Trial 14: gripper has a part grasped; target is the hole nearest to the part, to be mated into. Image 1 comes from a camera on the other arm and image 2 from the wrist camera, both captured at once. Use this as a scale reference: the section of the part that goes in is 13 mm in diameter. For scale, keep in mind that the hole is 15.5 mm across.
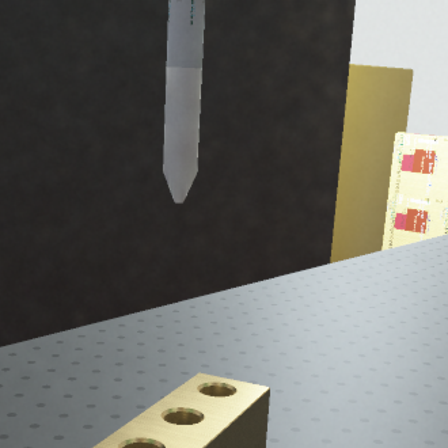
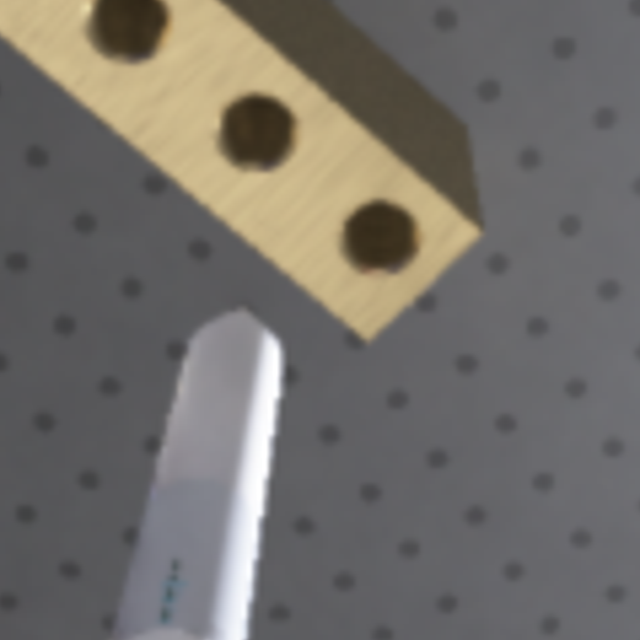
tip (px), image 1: (178, 202)
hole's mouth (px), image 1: (182, 416)
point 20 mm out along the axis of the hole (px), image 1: (184, 370)
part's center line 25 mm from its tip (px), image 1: (181, 135)
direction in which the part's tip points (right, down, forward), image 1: [-0.05, 0.95, 0.29]
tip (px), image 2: (241, 319)
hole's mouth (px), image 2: (256, 132)
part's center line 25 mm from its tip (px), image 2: (223, 411)
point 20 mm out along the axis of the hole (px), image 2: (247, 169)
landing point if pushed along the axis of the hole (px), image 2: (281, 115)
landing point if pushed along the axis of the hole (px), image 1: (170, 411)
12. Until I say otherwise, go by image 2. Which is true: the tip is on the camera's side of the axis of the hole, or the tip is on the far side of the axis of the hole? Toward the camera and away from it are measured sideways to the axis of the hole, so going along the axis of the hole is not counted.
camera's side
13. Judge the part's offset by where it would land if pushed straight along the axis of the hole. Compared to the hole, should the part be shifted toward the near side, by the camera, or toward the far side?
Toward the far side, 5 mm.
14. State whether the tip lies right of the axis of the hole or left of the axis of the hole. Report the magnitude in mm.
4 mm right
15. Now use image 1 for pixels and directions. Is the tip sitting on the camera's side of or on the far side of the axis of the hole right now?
far side
